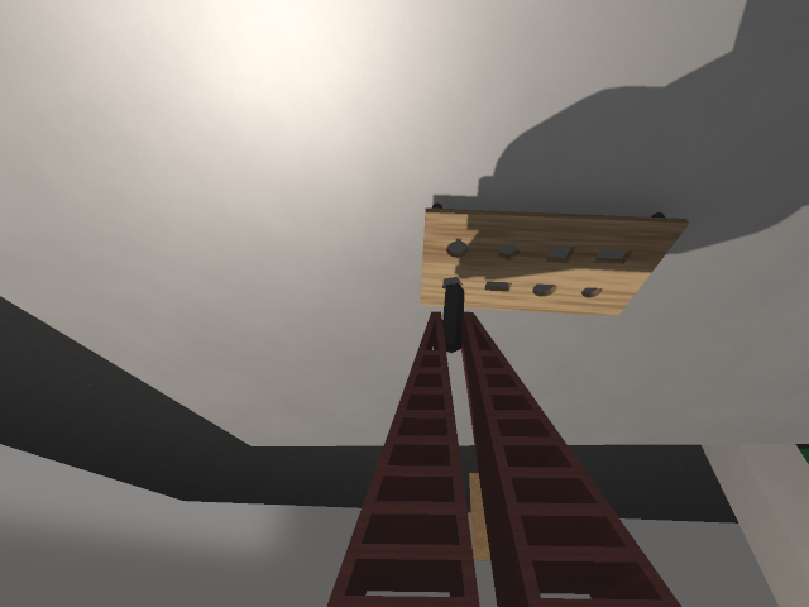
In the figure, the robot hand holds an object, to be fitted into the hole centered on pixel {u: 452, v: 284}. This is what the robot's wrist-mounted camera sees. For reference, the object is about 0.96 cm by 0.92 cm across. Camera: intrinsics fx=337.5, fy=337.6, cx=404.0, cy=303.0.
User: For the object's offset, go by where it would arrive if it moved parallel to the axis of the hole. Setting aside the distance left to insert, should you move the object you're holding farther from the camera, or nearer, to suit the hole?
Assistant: Farther

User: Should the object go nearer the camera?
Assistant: No

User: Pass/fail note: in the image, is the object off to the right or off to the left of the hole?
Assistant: Off to the right

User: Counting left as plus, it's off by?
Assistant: -1.1 mm

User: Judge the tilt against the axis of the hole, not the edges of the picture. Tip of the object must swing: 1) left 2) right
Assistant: 1

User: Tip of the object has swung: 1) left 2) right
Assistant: 2

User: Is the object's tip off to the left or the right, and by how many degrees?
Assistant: The right, 4°

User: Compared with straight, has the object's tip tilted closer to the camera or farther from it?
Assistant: Closer to the camera.
